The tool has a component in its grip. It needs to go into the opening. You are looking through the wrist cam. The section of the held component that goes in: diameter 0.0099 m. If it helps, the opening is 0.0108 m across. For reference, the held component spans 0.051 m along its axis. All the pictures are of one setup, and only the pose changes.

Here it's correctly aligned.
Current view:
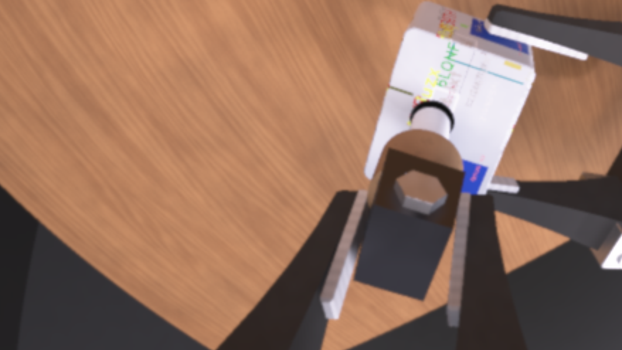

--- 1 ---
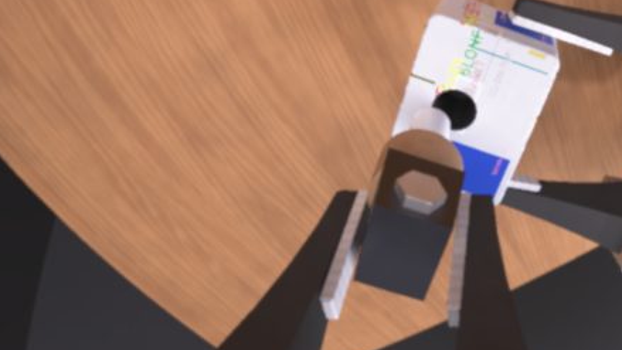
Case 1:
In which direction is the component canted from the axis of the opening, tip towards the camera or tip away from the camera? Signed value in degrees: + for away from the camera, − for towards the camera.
-1
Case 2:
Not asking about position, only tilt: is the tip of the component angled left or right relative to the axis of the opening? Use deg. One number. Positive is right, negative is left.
-3
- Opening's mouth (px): (454, 110)
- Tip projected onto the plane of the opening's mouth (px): (432, 120)

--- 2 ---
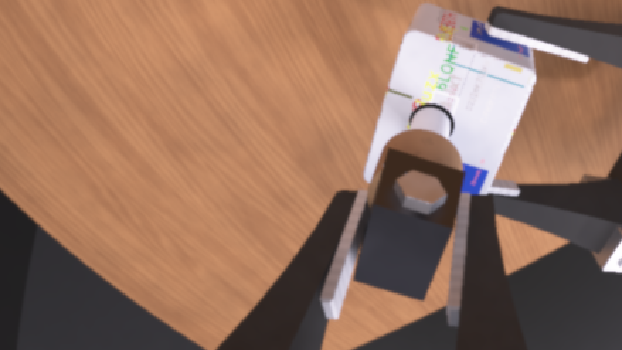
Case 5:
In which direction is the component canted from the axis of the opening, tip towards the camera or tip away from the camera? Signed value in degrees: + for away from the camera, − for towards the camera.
0
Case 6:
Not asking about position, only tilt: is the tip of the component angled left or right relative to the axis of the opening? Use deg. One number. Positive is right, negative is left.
0
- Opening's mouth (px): (431, 123)
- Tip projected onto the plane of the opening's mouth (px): (431, 123)

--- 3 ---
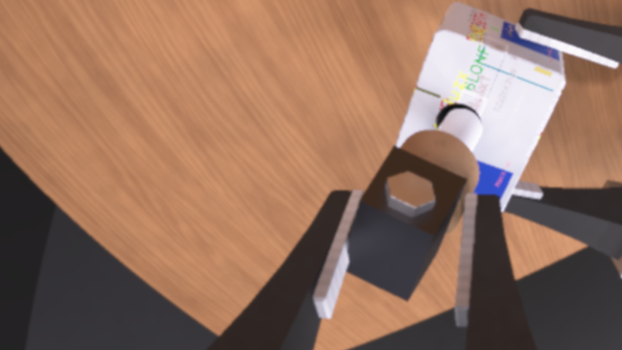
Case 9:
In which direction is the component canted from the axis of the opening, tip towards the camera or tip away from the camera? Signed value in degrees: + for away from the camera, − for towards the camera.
-3
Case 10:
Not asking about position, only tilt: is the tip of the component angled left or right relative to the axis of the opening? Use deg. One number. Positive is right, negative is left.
10
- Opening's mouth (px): (458, 123)
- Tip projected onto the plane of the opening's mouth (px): (464, 123)

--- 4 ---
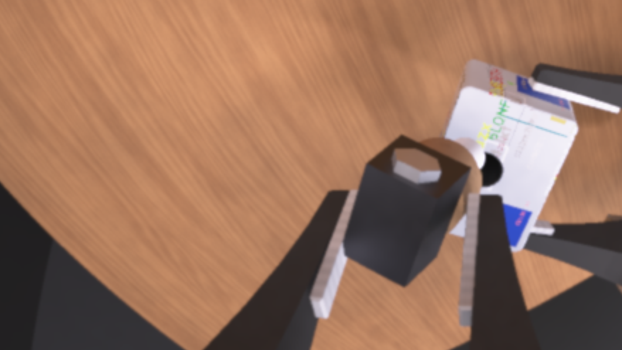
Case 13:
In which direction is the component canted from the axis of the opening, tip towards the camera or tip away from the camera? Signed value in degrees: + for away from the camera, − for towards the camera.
10
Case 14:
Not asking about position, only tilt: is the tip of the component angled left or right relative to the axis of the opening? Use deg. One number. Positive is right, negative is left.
14
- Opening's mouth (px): (482, 169)
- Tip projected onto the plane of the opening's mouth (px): (468, 138)

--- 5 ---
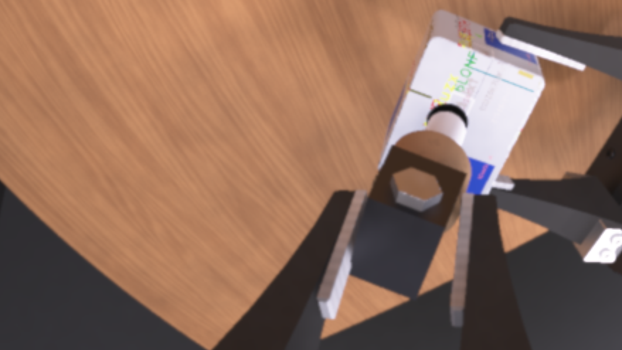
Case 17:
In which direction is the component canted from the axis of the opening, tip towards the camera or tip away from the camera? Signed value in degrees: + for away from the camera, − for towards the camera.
2
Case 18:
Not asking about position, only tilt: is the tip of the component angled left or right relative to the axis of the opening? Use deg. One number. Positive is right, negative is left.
10
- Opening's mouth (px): (447, 121)
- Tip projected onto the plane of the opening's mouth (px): (448, 105)

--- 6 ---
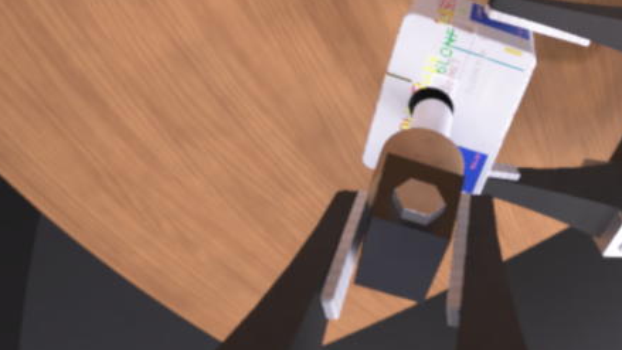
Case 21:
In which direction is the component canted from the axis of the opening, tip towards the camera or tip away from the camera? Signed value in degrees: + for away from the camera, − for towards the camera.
-3
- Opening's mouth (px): (431, 107)
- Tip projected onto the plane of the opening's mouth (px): (433, 112)

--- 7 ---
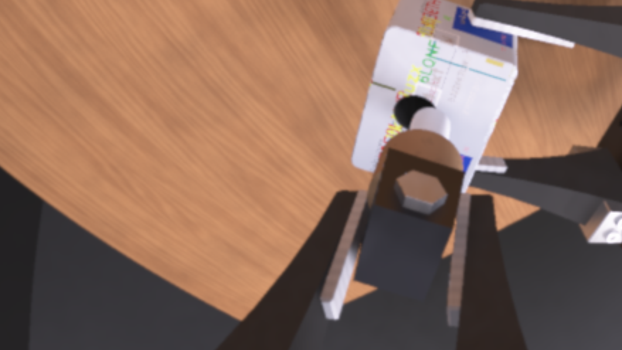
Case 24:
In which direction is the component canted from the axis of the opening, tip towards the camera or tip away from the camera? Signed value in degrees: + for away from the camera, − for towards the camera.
7
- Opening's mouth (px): (415, 113)
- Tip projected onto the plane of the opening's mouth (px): (432, 117)
